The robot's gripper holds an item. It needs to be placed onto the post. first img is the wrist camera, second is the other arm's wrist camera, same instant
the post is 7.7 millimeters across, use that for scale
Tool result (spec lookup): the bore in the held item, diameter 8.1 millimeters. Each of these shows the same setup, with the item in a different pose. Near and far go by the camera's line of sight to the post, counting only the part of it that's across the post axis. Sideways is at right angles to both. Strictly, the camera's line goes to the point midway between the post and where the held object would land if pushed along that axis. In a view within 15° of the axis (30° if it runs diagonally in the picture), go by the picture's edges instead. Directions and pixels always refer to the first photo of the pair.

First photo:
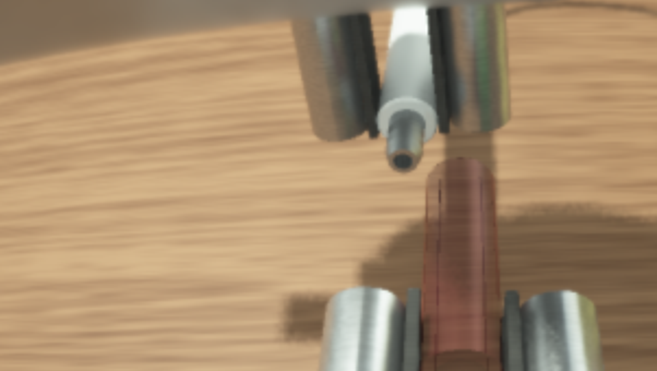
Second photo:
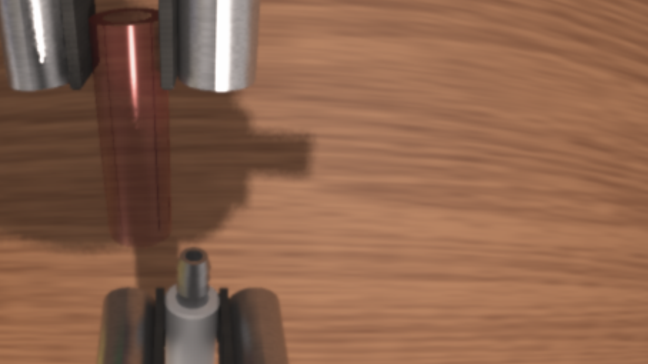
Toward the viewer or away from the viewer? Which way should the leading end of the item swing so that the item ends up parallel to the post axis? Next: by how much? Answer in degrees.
0 deg
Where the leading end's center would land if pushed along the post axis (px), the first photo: x=461, y=163

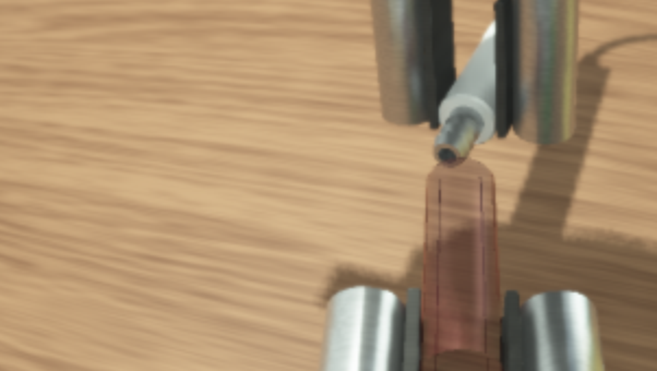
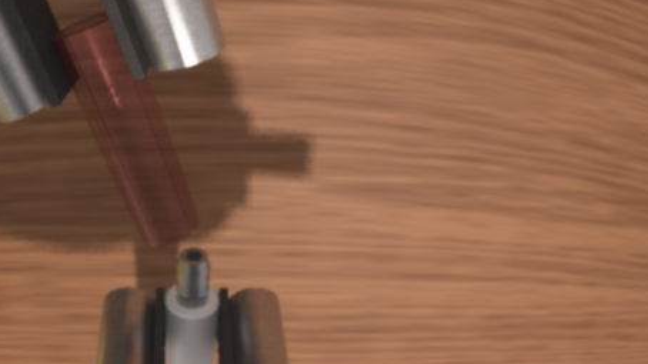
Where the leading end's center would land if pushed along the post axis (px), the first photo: x=472, y=161

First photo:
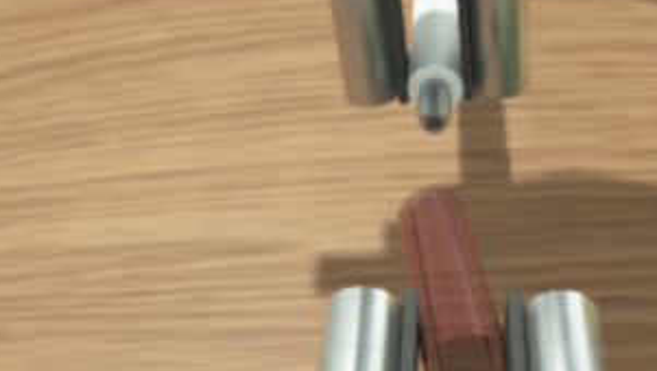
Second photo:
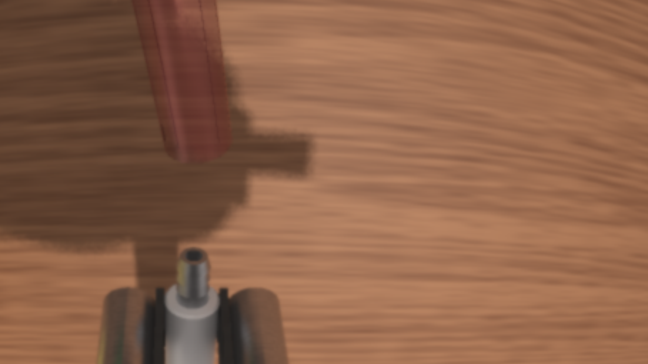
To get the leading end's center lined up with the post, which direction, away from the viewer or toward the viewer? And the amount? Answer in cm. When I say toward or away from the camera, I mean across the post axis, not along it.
0.36 cm toward
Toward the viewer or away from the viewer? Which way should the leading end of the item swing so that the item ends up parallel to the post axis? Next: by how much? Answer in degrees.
12 deg toward
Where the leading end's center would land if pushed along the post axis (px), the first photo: x=434, y=136

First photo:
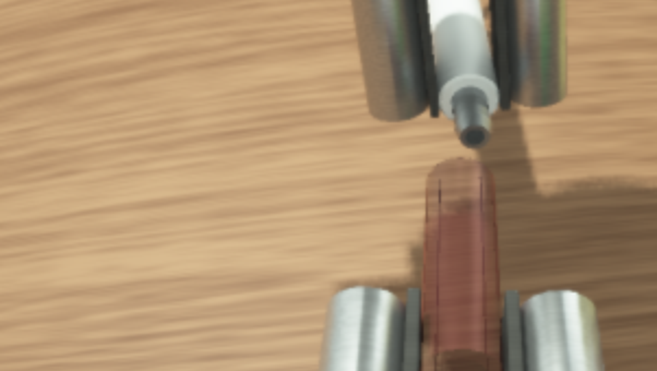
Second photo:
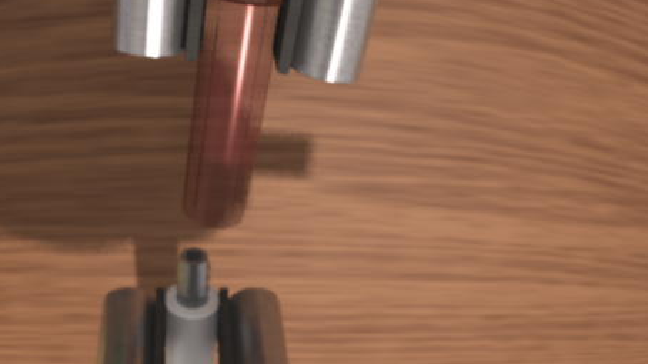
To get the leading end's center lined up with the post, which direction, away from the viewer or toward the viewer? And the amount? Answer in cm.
0.32 cm toward
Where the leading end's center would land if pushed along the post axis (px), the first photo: x=456, y=152

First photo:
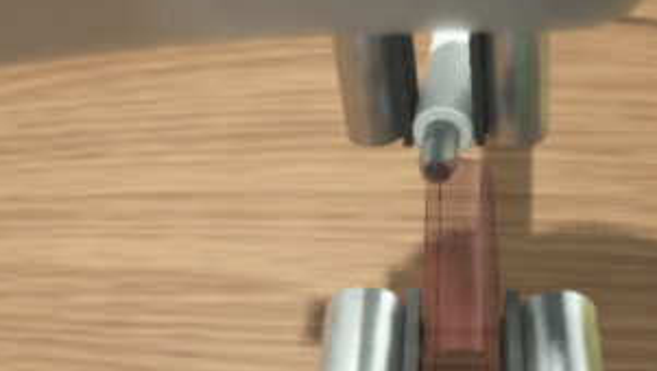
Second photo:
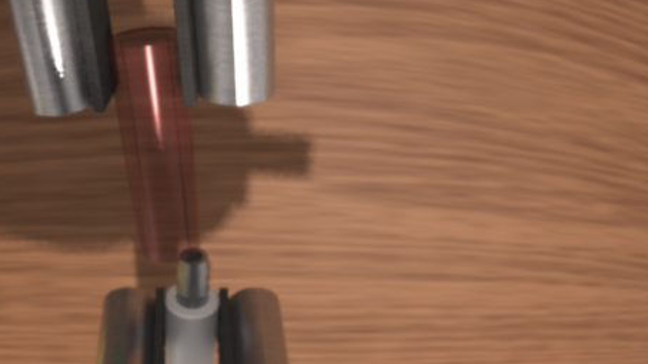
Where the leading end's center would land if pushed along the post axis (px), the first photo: x=462, y=174
